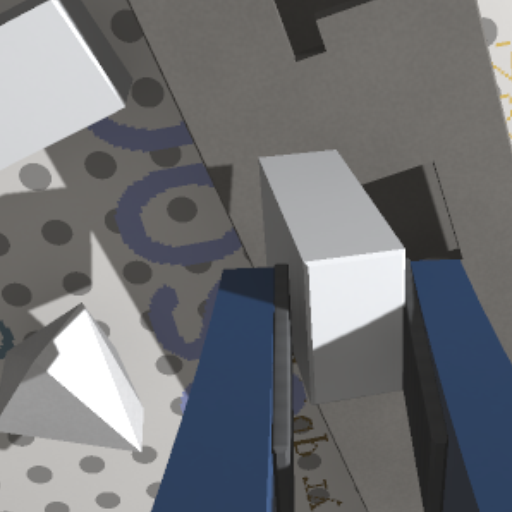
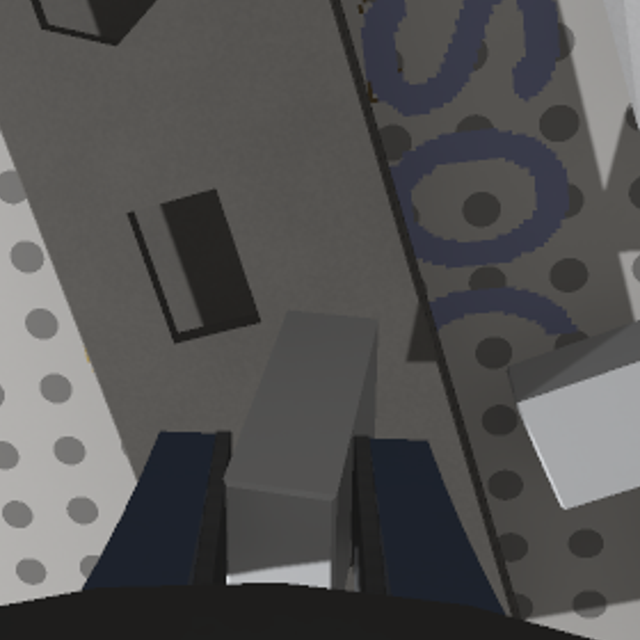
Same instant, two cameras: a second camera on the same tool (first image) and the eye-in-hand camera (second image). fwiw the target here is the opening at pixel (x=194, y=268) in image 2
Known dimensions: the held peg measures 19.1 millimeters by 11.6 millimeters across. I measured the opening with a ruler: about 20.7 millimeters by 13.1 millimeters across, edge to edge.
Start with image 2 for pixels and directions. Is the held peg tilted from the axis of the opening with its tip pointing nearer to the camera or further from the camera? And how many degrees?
7° nearer
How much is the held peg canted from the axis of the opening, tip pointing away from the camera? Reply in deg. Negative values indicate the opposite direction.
-7
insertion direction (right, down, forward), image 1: [-0.12, -0.52, 0.85]
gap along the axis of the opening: 11 mm
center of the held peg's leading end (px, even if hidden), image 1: (300, 212)
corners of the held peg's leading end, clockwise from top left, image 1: (261, 159), (332, 151), (336, 261), (269, 269)
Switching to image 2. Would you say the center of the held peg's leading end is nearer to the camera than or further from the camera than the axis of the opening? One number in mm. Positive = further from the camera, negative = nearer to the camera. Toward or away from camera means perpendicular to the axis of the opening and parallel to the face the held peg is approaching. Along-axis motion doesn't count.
7
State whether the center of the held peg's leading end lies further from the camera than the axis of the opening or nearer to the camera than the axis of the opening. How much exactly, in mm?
7 mm further
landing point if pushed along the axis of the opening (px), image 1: (296, 178)
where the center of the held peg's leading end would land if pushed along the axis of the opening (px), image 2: (333, 338)
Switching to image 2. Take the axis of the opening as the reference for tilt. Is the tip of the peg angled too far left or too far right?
Too far right
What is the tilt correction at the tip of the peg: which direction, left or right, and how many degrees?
Left, 7°
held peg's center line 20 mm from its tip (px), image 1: (328, 270)
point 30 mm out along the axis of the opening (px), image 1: (448, 329)
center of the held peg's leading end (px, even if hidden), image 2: (332, 376)
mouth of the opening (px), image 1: (412, 223)
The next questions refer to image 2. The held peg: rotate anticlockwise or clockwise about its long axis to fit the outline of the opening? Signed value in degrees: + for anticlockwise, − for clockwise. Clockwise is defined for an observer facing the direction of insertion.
17
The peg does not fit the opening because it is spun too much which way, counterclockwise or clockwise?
clockwise
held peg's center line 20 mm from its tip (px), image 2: (305, 470)
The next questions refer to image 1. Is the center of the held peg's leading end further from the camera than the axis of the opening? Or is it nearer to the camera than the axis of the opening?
nearer
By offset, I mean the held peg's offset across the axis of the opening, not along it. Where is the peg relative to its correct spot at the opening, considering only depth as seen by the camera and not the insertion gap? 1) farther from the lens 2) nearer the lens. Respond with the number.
2
